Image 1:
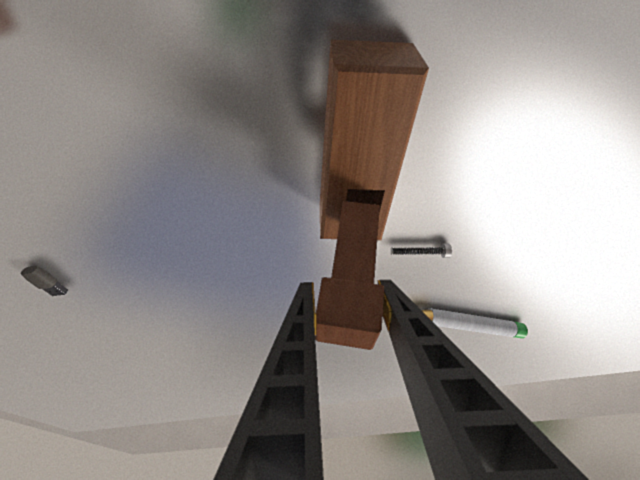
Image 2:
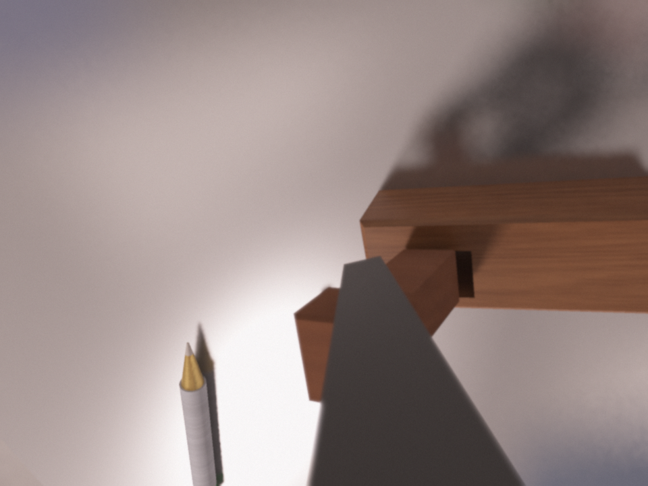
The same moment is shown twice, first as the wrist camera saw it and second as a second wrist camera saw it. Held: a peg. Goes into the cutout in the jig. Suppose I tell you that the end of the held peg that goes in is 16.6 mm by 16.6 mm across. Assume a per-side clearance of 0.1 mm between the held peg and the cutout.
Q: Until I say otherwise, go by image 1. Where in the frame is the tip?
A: (359, 213)

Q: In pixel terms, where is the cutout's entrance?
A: (363, 203)

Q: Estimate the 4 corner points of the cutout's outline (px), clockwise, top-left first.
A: (347, 188), (385, 190), (378, 217), (343, 216)

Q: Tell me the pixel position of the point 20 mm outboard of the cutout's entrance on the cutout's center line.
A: (368, 234)

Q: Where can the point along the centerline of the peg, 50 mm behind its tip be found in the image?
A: (348, 314)

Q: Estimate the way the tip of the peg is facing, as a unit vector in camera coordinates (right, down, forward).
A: [0.16, -0.83, 0.54]

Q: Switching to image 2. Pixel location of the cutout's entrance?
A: (445, 274)

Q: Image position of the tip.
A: (431, 274)

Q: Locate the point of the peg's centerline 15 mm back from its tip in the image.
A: (414, 292)

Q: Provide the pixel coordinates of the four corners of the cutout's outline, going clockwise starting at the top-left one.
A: (416, 251), (471, 250), (474, 297), (421, 296)

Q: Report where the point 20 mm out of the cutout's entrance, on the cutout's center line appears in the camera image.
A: (436, 309)

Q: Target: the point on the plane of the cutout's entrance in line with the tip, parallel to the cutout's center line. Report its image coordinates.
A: (433, 270)

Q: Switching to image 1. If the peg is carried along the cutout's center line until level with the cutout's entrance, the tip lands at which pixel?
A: (358, 210)

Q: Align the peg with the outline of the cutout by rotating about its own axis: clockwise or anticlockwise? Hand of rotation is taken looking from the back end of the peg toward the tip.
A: clockwise

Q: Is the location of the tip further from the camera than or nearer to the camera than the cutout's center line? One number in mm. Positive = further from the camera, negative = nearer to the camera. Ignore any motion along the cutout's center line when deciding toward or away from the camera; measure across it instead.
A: 3.3

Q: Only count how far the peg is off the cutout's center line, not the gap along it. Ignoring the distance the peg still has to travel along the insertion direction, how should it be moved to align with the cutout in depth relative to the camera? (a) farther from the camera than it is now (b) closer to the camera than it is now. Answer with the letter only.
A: b

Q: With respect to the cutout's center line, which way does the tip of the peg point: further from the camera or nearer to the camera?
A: nearer

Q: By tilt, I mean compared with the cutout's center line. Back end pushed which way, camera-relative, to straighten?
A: Toward the camera.

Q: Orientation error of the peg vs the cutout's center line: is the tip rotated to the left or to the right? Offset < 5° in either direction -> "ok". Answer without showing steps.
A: right

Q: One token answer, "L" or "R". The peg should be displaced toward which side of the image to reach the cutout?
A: R

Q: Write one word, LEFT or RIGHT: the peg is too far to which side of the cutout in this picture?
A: LEFT
